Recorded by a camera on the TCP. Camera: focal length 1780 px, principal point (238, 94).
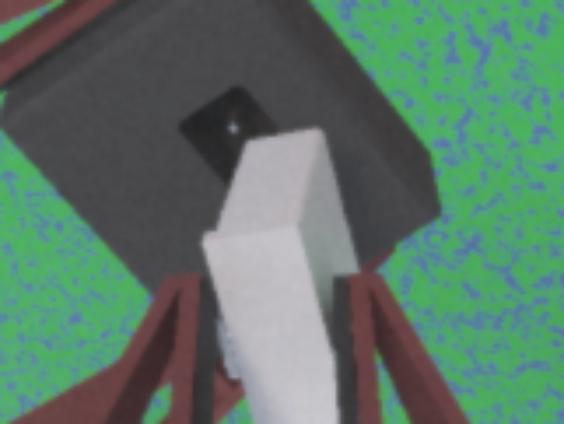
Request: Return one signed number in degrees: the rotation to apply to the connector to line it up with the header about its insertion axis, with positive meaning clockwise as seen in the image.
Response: -22
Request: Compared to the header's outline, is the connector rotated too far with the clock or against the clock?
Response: with
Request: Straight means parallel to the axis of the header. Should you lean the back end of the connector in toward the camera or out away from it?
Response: away
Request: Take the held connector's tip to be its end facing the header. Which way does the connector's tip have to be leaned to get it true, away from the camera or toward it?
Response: Toward
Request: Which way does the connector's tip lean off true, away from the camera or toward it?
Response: Away
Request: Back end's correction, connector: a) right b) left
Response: a
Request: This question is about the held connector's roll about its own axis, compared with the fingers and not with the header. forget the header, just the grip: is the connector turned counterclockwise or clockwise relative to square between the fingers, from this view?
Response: counterclockwise
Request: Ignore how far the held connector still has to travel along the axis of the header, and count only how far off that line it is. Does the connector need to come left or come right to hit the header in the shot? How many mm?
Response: Left, 4.3 mm
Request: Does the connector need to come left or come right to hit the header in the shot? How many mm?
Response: Left, 4.3 mm
